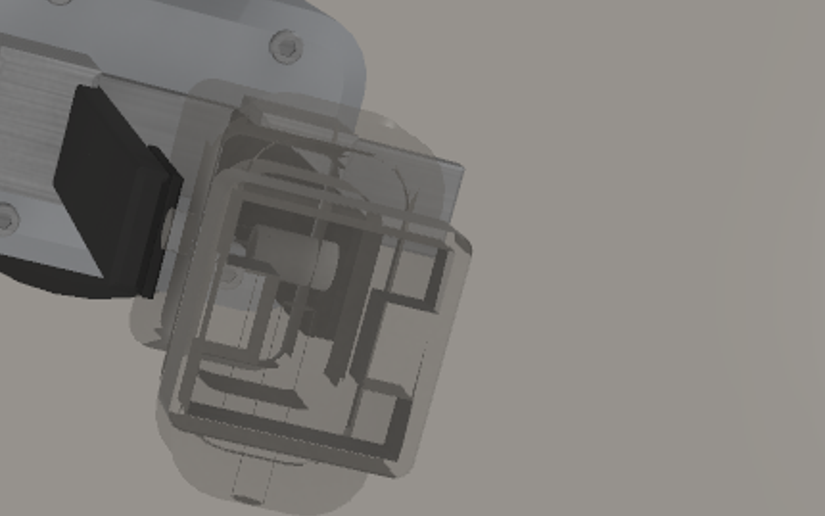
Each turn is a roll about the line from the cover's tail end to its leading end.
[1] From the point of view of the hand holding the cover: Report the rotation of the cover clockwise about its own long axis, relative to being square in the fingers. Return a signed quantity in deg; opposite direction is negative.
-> 0

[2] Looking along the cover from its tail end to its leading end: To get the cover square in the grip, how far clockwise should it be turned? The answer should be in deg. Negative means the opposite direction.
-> 0
